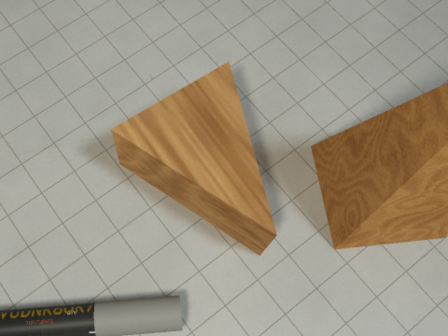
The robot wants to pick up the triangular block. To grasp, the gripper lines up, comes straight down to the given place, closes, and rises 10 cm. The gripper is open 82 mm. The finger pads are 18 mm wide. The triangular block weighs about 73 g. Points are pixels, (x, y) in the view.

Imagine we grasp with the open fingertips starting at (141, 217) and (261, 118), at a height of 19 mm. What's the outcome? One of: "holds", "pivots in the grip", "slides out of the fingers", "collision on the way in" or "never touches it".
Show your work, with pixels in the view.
Way in: clear.
The fingers overlap it by 26 mm from their tips.
Width at the pads: 48 mm
Once gripped, the pads press on it about 20° from head-on.
Weight: about 73 g
Center of mass: (201, 156), 4 mm horizontally from the middle of where it's gripped
The pads can hold that.
Answer: holds
